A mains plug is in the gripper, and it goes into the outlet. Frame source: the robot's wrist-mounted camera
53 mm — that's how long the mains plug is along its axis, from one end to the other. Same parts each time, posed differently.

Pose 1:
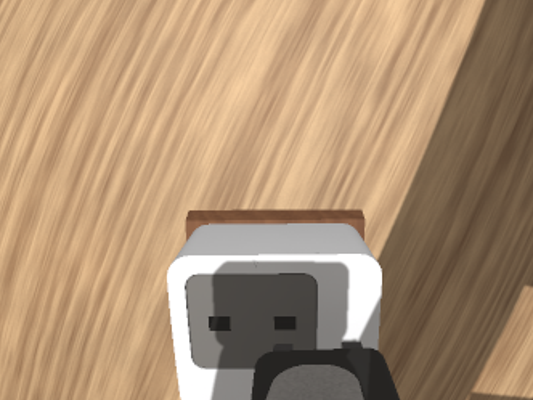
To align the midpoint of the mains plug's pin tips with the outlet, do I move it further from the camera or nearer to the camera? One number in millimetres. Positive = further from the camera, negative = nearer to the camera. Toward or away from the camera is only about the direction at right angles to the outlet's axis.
-6.0
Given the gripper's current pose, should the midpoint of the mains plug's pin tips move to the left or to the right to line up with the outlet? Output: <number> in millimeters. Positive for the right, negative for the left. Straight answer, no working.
-21.2
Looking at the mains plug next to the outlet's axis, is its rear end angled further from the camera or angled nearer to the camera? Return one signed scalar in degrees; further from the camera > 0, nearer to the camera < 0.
0
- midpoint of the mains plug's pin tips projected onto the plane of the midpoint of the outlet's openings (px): [315, 337]
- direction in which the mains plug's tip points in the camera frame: [-0.07, -0.28, 0.96]
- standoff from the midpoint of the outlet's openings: 7.2 mm

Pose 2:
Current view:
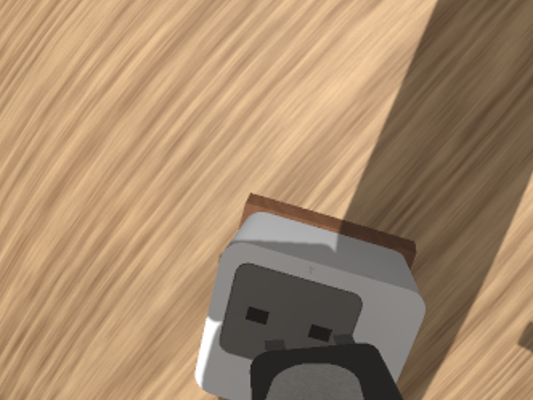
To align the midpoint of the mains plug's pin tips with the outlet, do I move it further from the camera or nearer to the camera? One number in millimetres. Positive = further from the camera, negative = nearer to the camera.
-1.2
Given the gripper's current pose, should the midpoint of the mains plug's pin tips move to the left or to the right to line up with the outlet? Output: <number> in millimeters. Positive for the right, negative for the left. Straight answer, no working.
-7.2
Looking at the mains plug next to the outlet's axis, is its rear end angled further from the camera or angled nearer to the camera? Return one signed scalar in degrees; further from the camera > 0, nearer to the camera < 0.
1
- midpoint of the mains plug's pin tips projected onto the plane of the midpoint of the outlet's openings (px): [309, 330]
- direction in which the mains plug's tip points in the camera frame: [-0.16, -0.33, 0.93]
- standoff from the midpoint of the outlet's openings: 8.2 mm

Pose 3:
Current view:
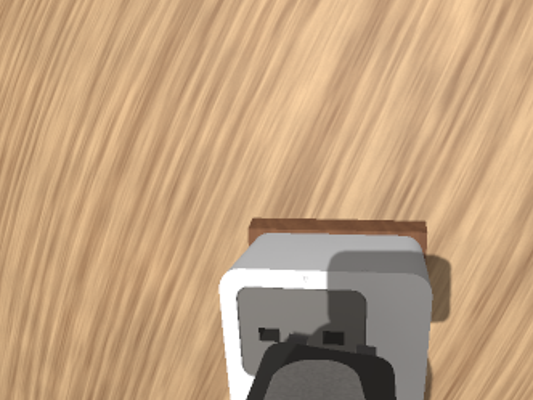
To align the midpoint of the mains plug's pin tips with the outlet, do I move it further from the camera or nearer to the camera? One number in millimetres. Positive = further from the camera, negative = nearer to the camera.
3.3
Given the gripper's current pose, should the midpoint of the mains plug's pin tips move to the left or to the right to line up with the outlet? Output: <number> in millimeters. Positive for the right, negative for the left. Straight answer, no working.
-10.6
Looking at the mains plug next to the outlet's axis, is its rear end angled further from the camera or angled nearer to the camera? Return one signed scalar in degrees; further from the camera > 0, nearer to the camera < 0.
1
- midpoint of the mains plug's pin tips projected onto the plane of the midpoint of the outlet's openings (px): [333, 336]
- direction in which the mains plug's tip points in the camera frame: [0.09, -0.31, 0.95]
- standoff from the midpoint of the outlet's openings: 5.8 mm

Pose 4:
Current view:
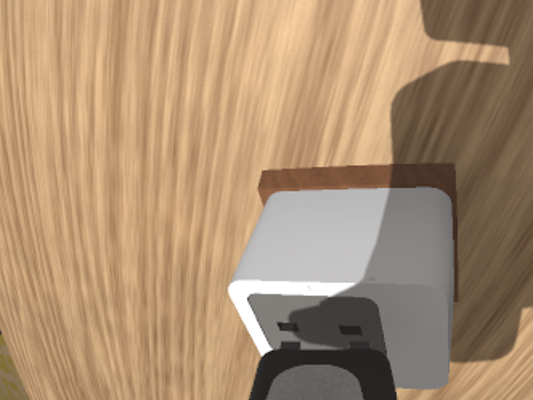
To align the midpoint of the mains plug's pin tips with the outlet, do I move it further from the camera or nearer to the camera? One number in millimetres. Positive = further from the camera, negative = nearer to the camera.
1.4
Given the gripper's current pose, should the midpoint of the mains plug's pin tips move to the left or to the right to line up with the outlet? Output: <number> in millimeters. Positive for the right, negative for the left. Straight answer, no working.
-3.5
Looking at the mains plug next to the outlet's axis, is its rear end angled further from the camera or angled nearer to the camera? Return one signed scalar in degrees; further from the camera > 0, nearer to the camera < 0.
-30
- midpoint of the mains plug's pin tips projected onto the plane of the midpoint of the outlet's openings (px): [329, 329]
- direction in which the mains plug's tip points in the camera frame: [0.01, -0.29, 0.96]
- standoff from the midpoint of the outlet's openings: 6.9 mm

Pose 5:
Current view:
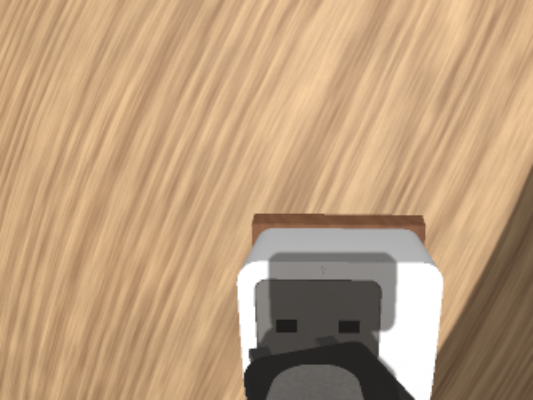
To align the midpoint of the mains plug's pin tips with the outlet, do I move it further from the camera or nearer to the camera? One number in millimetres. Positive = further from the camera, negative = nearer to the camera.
-1.3
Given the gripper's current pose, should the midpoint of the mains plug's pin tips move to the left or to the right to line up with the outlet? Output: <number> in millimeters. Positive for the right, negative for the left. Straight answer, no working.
8.1
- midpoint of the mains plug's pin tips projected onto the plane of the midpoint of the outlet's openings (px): [294, 327]
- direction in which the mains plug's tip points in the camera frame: [-0.34, -0.29, 0.90]
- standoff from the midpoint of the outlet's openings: 14.5 mm

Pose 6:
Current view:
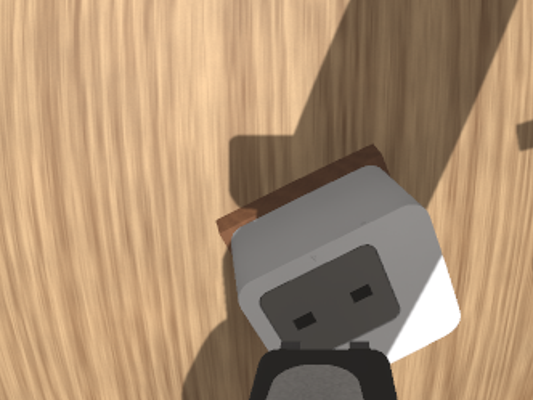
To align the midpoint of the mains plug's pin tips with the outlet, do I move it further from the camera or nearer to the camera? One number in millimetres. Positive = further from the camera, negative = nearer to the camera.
-2.3
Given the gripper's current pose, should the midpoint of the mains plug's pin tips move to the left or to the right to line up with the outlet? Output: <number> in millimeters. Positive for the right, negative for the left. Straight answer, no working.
7.4
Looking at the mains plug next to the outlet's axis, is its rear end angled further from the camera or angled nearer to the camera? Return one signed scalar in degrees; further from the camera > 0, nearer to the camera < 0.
-14
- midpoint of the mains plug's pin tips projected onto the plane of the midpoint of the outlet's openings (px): [315, 320]
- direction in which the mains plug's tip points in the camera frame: [0.01, -0.29, 0.96]
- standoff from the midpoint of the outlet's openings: 15.2 mm

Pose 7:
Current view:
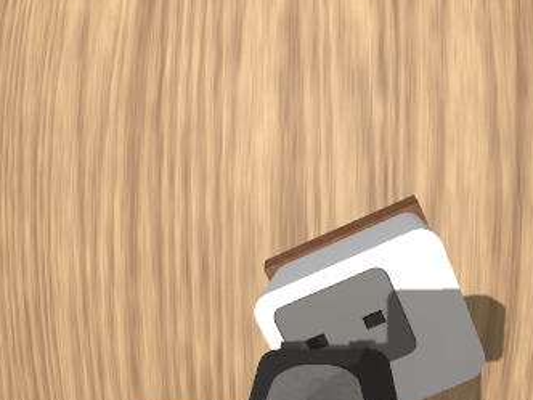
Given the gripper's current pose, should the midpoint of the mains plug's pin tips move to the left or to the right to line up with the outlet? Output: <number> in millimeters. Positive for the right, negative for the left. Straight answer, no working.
6.4
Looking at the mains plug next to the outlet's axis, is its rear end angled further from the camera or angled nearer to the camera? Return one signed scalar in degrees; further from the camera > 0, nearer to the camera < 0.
5
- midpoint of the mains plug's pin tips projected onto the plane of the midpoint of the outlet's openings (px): [327, 329]
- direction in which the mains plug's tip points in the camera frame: [0.01, -0.29, 0.96]
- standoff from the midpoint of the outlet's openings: 15.2 mm

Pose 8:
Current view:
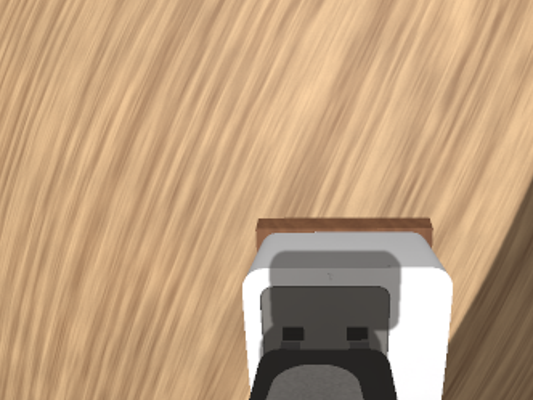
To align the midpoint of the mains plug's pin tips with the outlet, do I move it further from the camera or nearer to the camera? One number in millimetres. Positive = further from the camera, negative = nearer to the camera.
0.0
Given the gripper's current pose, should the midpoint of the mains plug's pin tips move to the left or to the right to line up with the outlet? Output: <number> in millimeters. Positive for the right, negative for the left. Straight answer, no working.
0.0
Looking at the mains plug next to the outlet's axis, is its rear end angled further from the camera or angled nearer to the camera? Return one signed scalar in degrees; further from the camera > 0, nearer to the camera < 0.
0
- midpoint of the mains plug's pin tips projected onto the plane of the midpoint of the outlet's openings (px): [325, 333]
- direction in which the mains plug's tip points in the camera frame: [0.01, -0.29, 0.96]
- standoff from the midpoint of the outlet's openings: 9.0 mm
